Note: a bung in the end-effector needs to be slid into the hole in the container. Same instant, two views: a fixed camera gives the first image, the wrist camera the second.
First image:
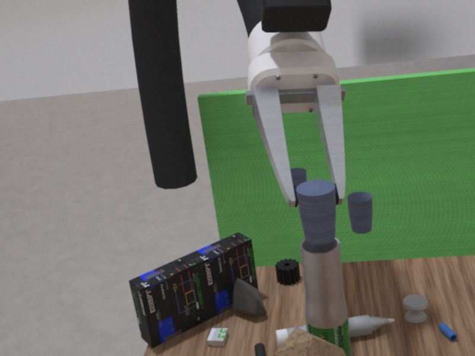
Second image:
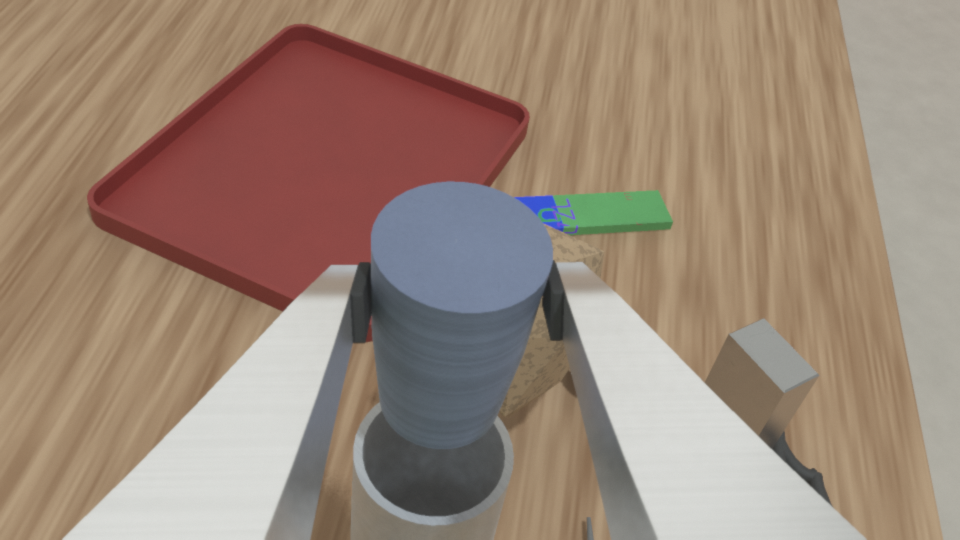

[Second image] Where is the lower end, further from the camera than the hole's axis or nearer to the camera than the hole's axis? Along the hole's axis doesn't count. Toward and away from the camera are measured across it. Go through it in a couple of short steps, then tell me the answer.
The second image: lower end at [439, 397], hole at [434, 451]
The first image: lower end at [320, 237], hole at [319, 244]
Let g be the gap along the axis, d the offset away from the second image's camera, and s the offset to the right in the second image
s ≈ -0.5 mm
In the second image it looks 10.9 mm out along the axis: 0.53 g + 0.85 d = 10.9
In the first image it looks 5.5 mm out along the axis: 0.87 g - 0.49 d - 0.01 s = 5.5
Solving: g = 10.0 mm, d = 6.6 mm
Final answer: Further
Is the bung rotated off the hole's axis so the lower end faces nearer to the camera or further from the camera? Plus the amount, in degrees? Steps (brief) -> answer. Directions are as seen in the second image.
Lower end at [439, 397]
30 mm back along its center line: [454, 301]
If it were straight, that would be at [454, 301]
The difference has a component of 0.0 px nearer to the camera
At about 4.15 px/mm, that's 0.0 / 4.15 = 0.0 mm
Its rear end leans asin(0.0 / 30) = 0° that way
Final answer: 0°
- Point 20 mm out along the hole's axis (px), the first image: [317, 222]
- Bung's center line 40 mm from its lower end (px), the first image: [316, 193]
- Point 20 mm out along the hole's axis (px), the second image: [442, 395]
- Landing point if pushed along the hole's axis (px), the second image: [435, 424]
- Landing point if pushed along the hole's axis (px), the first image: [321, 248]
